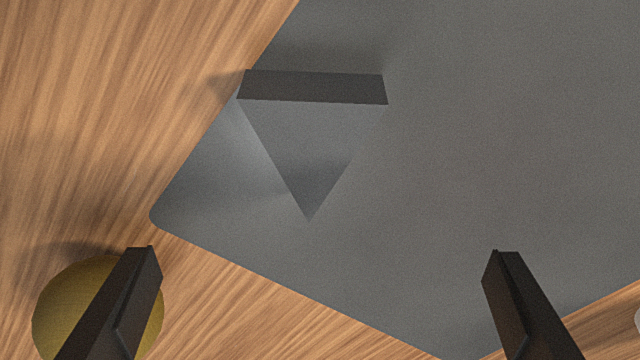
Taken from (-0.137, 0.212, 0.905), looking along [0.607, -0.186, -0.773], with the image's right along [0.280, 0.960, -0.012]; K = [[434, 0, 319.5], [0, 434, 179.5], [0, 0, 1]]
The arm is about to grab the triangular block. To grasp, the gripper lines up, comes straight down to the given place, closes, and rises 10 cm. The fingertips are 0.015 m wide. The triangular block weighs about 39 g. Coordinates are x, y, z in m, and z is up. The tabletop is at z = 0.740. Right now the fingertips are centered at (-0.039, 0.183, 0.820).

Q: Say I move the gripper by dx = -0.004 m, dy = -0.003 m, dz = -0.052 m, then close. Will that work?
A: No

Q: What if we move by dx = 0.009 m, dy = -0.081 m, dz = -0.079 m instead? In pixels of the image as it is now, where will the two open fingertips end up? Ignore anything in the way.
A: (69, 175) and (271, 177)
